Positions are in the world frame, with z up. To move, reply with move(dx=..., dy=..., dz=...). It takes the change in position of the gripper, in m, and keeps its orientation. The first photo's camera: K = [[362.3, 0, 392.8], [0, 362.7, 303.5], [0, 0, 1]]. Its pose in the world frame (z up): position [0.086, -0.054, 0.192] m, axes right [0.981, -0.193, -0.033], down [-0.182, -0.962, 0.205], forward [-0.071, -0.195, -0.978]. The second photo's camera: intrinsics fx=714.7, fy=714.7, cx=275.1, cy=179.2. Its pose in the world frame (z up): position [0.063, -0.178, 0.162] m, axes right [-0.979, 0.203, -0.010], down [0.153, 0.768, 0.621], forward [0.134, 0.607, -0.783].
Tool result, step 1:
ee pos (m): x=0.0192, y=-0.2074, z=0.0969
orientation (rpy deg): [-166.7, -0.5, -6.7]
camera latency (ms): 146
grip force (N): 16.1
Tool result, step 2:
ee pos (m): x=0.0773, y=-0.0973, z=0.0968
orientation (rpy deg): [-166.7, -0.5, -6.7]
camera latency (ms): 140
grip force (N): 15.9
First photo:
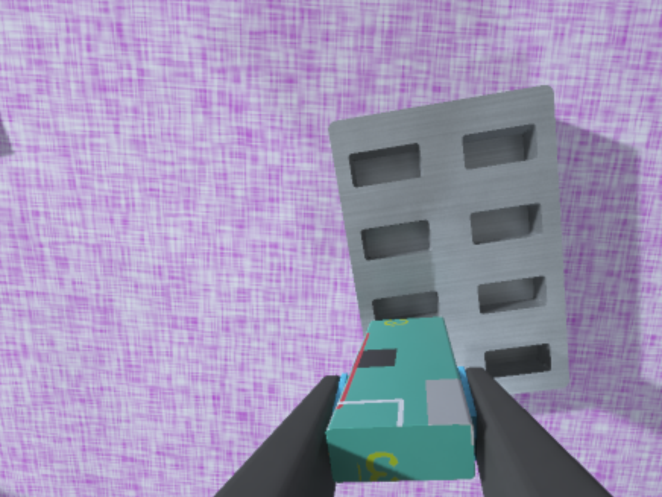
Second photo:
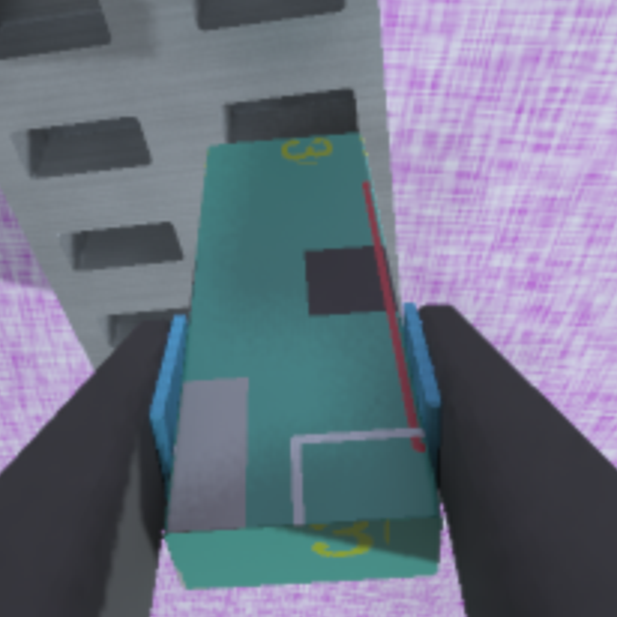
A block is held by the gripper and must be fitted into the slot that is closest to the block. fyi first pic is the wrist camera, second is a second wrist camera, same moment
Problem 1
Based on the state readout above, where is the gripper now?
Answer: x=0.0773, y=-0.0973, z=0.0968
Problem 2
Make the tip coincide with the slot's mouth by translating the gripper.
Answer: move(dx=0.0005, dy=0.0050, dz=-0.0228)
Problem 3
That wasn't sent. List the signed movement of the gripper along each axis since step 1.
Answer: x=0.0581, y=0.1101, z=-0.0001
